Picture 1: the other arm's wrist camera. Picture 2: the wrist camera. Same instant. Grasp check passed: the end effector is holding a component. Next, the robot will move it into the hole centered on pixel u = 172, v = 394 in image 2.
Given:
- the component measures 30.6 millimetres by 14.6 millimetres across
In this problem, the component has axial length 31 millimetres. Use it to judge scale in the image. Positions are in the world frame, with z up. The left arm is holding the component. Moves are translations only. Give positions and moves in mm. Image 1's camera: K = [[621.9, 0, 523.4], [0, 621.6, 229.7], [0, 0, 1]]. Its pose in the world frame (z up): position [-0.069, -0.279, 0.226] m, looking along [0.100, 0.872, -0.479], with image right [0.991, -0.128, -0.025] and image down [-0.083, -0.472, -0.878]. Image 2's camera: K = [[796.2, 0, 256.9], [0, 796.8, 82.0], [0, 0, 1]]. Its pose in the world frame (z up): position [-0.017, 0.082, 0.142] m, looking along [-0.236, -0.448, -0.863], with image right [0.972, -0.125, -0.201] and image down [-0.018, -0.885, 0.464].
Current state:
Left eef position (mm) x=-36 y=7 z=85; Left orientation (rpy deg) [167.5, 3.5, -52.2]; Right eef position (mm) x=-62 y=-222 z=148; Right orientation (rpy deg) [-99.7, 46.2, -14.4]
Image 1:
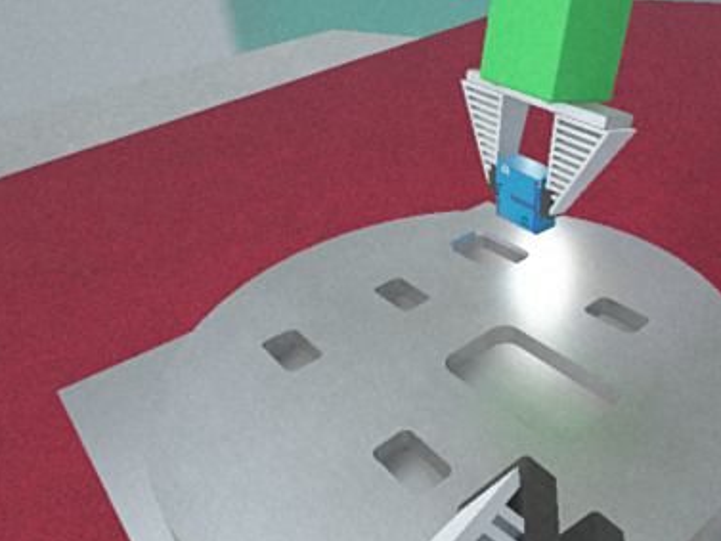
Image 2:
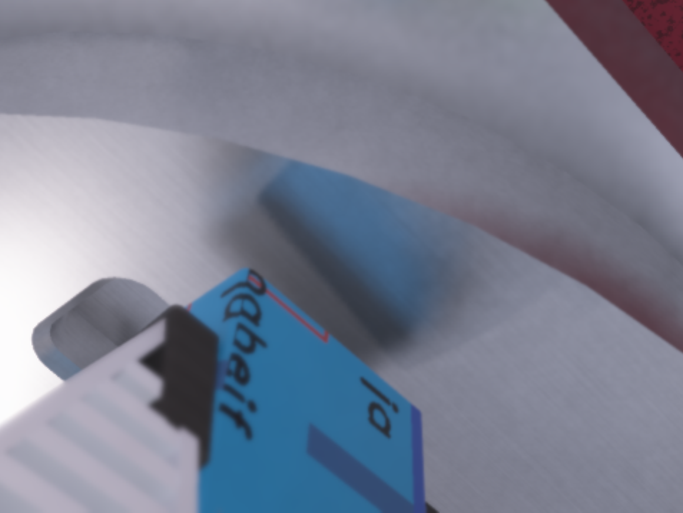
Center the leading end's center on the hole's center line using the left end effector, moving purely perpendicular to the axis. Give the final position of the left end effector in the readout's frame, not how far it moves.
x=-57 y=-8 z=85
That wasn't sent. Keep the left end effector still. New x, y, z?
x=-36 y=7 z=85
